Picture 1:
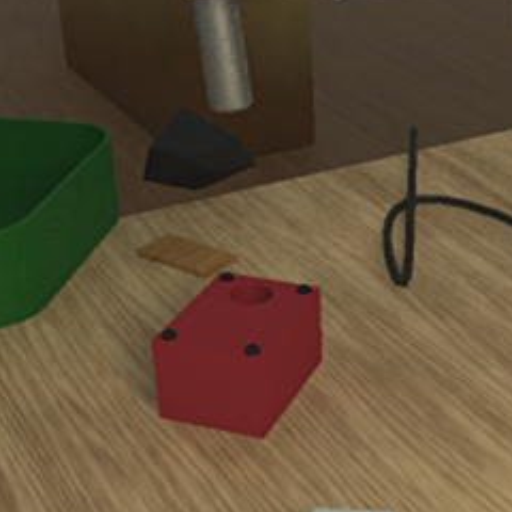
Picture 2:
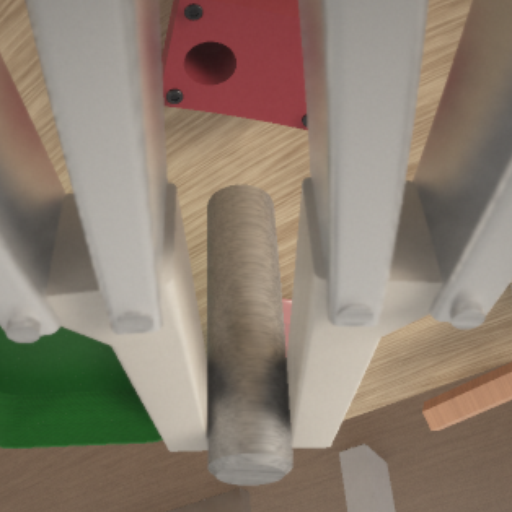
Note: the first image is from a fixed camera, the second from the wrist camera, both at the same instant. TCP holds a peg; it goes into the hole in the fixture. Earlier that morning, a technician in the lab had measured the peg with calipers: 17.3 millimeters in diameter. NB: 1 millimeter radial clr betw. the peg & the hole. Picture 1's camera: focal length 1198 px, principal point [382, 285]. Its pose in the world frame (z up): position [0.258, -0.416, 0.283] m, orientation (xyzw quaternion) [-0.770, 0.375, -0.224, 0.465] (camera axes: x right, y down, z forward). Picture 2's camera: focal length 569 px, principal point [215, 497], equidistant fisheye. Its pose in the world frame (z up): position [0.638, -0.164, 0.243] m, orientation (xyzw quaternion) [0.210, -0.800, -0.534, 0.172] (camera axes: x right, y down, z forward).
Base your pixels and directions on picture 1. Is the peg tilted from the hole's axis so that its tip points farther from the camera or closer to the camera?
closer
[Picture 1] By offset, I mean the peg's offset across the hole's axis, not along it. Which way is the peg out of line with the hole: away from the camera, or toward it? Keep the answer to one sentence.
It is out of line toward the camera.
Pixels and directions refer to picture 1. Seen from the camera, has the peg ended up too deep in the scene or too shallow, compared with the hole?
Too shallow
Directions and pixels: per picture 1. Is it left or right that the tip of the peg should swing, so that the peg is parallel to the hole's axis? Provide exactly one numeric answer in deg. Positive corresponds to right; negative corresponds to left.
-6
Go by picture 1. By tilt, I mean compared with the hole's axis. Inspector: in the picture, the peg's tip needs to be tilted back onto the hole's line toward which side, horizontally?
Left
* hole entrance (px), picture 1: [250, 294]
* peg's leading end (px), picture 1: [231, 107]
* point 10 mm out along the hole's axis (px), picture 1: [249, 273]
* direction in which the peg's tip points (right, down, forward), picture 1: [0.11, 0.90, 0.41]
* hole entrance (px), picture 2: [210, 63]
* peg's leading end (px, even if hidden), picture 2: [240, 203]
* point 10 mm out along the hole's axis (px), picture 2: [211, 74]
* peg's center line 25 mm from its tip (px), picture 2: [243, 276]
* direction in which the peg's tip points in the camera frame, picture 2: [-0.01, -0.97, 0.26]
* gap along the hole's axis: 86.0 mm
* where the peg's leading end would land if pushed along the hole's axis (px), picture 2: [220, 68]
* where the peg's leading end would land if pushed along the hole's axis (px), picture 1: [244, 298]
